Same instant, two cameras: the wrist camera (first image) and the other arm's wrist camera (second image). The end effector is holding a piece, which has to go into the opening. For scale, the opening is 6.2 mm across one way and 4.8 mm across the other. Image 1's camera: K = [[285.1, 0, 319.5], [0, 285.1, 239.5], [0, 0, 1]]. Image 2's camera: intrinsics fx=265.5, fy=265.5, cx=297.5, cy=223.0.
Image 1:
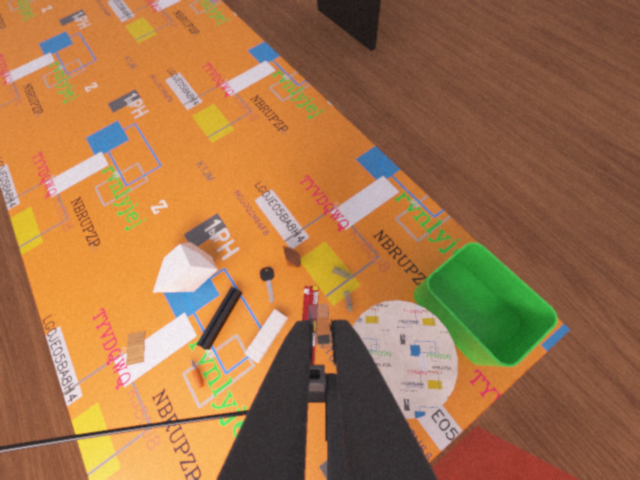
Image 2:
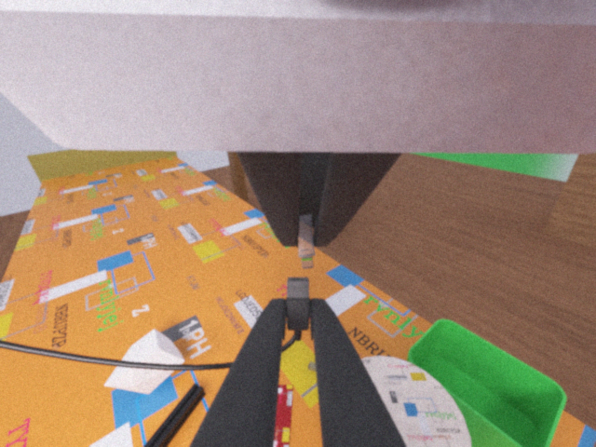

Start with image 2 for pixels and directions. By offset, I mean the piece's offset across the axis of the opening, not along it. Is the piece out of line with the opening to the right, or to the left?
right
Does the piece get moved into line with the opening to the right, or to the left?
left
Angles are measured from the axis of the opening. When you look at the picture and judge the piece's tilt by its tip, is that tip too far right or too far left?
The tip is too far right.
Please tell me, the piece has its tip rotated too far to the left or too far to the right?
Too far to the right.
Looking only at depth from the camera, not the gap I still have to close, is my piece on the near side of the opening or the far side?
It's on the far side.
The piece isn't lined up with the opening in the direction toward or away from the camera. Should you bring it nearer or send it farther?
Nearer
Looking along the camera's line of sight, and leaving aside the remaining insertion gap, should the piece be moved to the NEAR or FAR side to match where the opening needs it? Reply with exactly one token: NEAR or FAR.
NEAR
